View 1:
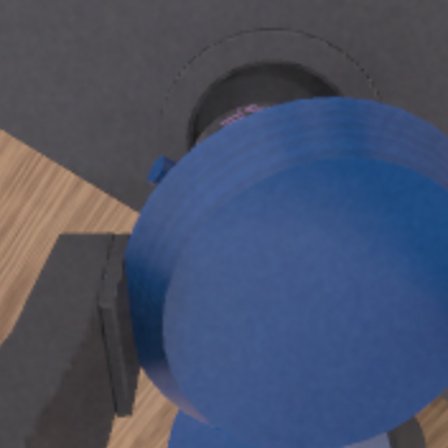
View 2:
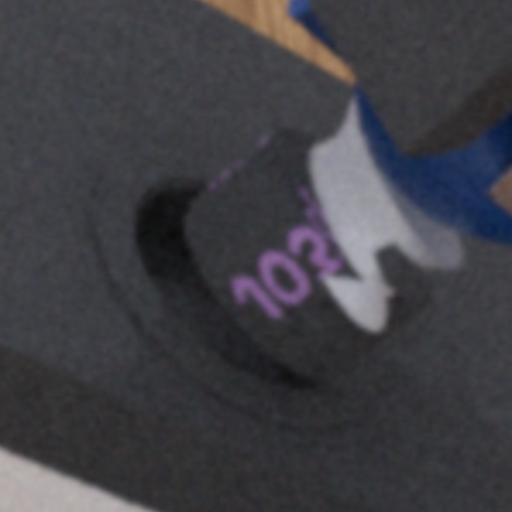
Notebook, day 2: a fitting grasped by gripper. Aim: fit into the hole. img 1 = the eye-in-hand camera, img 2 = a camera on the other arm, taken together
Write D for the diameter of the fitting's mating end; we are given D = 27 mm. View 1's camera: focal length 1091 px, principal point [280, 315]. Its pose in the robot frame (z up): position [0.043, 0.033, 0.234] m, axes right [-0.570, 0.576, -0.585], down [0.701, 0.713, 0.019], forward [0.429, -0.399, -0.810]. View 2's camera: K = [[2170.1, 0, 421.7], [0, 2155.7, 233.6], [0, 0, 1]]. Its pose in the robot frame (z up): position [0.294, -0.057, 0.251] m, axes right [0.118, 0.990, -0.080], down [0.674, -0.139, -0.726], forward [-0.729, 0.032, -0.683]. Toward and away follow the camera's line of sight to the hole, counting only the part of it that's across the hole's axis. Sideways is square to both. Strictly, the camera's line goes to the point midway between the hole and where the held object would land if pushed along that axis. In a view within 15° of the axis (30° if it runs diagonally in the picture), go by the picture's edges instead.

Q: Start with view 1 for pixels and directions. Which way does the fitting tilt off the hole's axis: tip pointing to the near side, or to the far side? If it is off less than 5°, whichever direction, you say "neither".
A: neither
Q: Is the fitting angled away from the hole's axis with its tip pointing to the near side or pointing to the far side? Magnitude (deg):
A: 1° to the far side
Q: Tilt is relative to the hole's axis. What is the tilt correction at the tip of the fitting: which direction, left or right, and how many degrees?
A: Right, 13°
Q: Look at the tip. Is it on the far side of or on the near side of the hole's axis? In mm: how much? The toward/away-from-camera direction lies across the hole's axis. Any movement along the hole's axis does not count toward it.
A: 4 mm to the far side
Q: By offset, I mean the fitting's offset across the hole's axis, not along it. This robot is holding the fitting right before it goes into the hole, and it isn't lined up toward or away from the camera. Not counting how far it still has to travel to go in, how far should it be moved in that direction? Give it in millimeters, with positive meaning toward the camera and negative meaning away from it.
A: +4 mm
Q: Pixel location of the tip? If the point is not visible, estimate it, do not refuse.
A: [258, 171]
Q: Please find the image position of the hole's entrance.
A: [272, 144]
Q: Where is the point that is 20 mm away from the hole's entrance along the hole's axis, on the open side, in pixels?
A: [270, 189]
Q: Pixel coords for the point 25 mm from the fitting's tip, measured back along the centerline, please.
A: [288, 230]
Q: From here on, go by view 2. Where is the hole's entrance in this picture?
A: [244, 280]
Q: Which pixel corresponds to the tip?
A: [262, 293]
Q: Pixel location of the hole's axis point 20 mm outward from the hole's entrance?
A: [348, 175]
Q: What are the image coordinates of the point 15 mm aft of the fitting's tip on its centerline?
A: [357, 214]
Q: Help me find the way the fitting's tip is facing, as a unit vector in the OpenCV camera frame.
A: [-0.74, 0.61, 0.27]
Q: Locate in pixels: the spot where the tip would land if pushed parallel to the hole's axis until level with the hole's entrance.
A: [247, 308]
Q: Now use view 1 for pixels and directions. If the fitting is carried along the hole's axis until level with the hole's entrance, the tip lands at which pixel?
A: [259, 164]
